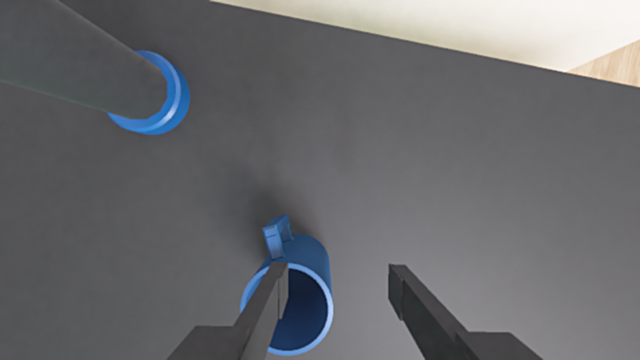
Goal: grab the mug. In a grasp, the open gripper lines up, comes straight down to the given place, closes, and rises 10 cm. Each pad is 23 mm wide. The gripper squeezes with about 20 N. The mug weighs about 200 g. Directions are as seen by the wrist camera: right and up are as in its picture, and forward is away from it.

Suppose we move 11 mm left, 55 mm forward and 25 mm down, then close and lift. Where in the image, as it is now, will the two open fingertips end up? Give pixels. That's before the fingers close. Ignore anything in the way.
(284, 280) and (356, 281)

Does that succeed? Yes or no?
Yes

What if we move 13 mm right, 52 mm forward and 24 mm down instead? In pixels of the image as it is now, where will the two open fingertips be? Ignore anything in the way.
(311, 279) and (384, 280)

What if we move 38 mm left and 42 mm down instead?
(229, 343) and (328, 345)

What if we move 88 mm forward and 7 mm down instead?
(300, 248) and (361, 249)

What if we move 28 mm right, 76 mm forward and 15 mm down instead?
(327, 259) and (392, 260)
